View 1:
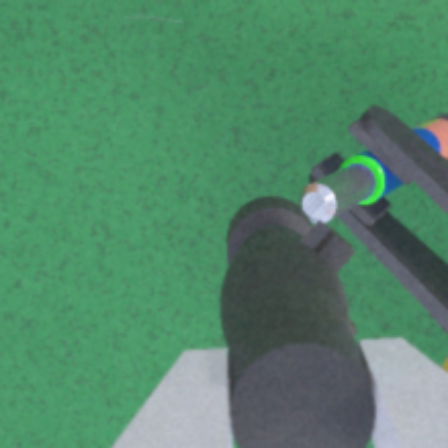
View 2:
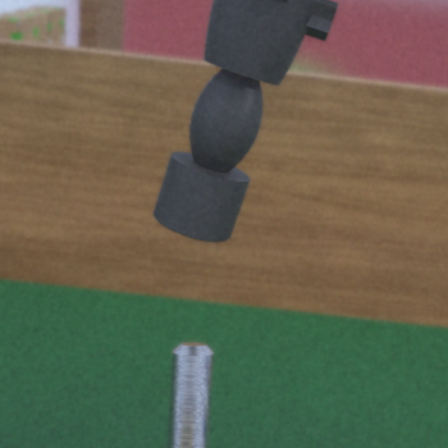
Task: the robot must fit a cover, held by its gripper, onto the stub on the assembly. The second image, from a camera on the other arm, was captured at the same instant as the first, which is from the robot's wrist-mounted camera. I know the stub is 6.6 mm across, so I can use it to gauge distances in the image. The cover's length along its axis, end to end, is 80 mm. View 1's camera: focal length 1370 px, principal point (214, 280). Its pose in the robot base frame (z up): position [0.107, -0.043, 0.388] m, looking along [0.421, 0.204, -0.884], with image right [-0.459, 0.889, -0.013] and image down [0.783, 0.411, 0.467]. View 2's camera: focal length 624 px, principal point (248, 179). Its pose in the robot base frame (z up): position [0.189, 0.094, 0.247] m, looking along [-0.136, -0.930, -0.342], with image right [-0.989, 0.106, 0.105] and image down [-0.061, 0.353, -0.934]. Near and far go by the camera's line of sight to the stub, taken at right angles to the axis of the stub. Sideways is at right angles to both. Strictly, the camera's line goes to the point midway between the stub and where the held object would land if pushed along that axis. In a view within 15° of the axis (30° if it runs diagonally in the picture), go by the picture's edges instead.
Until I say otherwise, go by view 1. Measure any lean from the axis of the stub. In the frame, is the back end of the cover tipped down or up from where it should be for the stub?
down
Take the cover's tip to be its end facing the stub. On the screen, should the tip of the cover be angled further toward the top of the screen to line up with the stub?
No
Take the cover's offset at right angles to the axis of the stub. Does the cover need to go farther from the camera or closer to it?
Closer to the camera, by 0.8 mm.
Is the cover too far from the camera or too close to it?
Too far from the camera, by 0.8 mm.
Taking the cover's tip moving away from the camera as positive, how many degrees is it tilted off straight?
22°
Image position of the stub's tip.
(314, 205)
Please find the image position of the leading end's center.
(270, 238)
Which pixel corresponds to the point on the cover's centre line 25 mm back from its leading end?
(277, 277)
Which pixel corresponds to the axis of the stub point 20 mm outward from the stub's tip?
(266, 230)
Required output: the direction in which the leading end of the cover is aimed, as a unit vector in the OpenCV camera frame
[0.00, -0.23, 0.97]
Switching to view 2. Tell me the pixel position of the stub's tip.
(193, 344)
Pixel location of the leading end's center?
(191, 225)
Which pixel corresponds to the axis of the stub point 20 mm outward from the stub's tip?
(200, 218)
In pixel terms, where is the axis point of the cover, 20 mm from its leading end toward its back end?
(230, 106)
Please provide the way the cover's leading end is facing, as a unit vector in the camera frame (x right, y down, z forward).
[-0.32, 0.93, 0.20]
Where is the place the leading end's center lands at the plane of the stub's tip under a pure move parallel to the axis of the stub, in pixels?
(185, 345)
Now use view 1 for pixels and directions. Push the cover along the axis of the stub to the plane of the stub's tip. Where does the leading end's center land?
(314, 214)
